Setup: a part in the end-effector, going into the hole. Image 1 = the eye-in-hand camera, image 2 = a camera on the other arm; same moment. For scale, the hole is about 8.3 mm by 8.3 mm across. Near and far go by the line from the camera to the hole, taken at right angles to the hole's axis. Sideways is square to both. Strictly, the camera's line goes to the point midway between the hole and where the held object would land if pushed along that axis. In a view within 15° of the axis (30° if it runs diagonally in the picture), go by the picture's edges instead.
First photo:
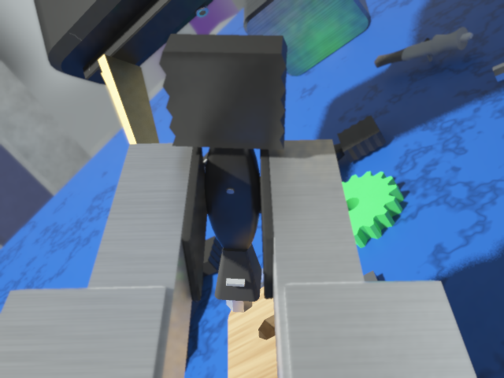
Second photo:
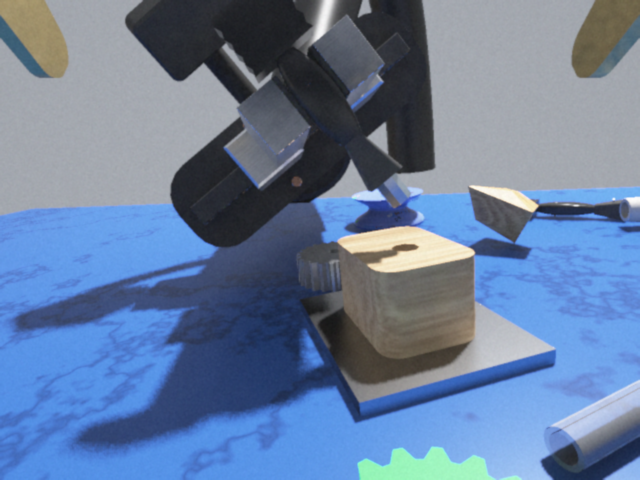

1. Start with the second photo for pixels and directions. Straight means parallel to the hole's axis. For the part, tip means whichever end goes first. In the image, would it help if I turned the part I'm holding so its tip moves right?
No
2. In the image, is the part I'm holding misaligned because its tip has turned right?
Yes
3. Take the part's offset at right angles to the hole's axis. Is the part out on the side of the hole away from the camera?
Yes
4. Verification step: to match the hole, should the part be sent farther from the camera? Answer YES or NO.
NO
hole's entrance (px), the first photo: (270, 327)
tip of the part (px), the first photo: (240, 301)
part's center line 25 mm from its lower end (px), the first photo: (236, 241)
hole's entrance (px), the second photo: (405, 247)
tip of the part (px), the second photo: (402, 200)
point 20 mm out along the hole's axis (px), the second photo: (401, 185)
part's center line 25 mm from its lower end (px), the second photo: (351, 138)
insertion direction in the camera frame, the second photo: [0.11, 0.96, 0.26]
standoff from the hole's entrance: 15 mm
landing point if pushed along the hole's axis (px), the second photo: (404, 245)
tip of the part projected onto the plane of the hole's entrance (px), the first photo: (268, 333)
